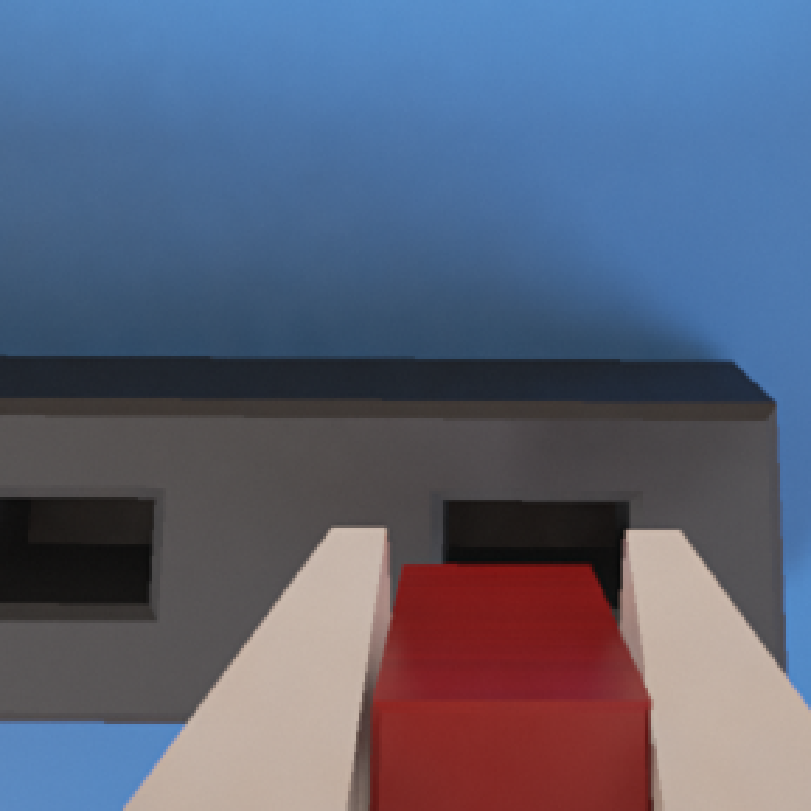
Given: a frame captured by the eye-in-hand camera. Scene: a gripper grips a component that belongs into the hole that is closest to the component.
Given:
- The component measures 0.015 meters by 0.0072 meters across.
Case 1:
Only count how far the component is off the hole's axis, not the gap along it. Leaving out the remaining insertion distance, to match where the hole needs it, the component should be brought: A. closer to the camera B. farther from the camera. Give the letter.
A

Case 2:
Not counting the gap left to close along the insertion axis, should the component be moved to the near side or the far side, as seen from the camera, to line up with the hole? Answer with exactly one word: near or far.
near

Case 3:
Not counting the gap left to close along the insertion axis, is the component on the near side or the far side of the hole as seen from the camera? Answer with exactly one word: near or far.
far

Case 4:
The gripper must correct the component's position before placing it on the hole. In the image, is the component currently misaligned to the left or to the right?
To the left

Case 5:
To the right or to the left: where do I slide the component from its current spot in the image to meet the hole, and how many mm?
To the right, 3.6 mm

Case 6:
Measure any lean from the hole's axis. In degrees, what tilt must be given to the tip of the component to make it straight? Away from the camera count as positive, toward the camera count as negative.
-6°

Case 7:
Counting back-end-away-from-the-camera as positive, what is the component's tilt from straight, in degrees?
-6 degrees

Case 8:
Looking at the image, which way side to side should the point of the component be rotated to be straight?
Right

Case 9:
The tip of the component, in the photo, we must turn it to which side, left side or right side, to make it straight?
right

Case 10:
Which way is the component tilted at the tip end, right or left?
Left
